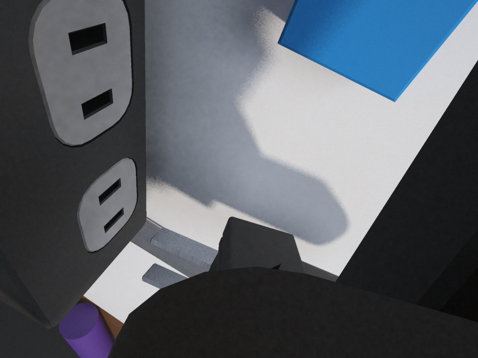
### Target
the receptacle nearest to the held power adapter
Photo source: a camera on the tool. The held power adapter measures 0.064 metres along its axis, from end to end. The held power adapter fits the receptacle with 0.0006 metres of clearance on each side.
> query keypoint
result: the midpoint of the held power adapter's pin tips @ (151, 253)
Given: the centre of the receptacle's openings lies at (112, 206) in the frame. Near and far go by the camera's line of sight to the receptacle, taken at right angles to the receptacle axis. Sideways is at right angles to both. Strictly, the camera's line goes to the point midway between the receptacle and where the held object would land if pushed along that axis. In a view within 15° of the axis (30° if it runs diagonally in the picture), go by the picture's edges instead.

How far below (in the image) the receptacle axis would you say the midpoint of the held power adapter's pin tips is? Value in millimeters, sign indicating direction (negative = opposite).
+6
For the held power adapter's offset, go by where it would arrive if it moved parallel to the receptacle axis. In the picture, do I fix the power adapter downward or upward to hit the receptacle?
Fix it upward in the picture.
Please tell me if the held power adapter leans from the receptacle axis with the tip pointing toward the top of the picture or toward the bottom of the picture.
down
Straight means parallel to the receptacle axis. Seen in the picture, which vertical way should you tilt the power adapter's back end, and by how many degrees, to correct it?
Down, 3°
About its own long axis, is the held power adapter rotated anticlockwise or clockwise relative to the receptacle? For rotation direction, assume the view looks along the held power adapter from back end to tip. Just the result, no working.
clockwise
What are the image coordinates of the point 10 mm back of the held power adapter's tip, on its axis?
(185, 268)
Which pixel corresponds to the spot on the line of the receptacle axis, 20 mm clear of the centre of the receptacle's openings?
(174, 237)
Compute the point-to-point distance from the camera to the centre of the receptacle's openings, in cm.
8.8 cm
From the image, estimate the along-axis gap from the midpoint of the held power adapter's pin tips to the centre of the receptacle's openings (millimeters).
16 mm
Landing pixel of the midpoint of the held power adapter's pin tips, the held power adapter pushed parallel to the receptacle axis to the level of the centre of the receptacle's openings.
(101, 227)
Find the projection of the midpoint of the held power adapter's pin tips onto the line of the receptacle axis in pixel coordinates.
(162, 231)
